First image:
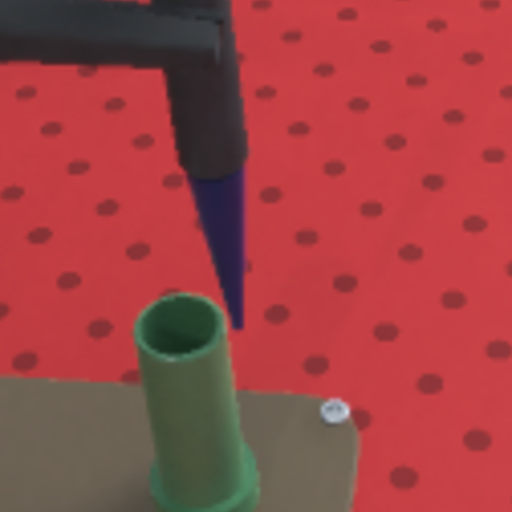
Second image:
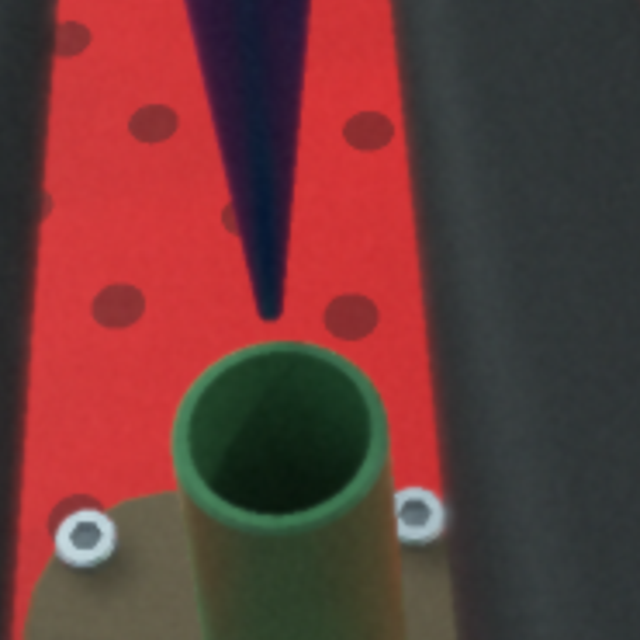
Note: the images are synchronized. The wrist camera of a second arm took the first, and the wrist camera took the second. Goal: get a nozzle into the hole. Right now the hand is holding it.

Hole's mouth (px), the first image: (179, 325)
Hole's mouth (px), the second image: (279, 430)
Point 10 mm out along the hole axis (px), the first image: (172, 283)
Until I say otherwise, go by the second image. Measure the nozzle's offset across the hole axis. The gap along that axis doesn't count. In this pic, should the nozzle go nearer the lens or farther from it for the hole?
Nearer
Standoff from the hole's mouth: 0.2 mm
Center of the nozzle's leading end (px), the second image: (270, 311)
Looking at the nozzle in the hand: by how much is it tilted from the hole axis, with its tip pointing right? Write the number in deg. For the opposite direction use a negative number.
-2
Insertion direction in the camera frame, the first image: [0.05, 0.77, 0.63]
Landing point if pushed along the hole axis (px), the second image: (270, 312)
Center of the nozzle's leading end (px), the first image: (238, 326)
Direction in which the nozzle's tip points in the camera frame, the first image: [0.05, 0.75, 0.66]
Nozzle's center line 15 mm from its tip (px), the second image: (260, 173)
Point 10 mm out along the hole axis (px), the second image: (267, 339)
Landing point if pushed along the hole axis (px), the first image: (238, 327)
